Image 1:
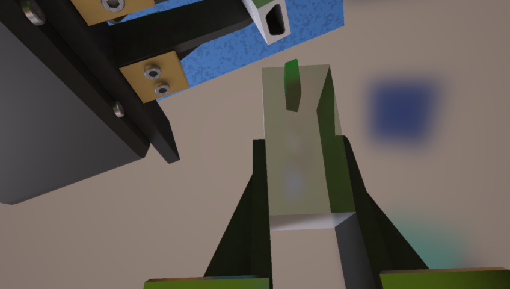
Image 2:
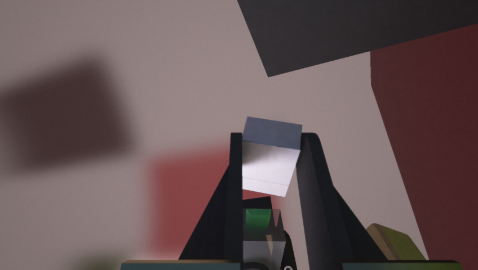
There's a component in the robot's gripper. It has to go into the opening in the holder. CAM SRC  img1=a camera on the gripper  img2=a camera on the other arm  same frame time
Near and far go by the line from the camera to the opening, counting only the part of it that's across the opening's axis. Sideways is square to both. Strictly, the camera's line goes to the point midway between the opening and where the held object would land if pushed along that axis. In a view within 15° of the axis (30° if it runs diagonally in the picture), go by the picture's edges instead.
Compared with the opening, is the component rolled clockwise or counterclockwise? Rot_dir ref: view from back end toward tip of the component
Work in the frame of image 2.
clockwise
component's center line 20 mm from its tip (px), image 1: (297, 146)
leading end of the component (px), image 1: (290, 70)
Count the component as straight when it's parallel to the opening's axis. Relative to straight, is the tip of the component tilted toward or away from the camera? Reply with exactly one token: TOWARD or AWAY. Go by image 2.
AWAY
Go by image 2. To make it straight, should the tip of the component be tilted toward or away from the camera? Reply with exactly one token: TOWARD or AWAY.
TOWARD
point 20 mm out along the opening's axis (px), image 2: (260, 207)
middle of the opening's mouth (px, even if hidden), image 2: (264, 181)
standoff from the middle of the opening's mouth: 15.9 mm
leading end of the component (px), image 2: (259, 211)
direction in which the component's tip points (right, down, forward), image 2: [0.04, -0.84, -0.54]
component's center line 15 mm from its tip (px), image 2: (255, 239)
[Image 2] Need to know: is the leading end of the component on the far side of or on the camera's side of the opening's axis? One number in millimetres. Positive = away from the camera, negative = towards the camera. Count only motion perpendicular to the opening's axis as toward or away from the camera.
-3.2
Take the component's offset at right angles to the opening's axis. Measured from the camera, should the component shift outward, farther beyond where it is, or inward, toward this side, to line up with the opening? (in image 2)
Outward
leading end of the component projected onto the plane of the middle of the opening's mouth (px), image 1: (264, 28)
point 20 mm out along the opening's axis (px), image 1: (309, 76)
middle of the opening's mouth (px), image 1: (275, 22)
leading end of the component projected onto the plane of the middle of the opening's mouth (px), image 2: (262, 191)
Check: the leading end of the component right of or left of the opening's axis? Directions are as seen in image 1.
left
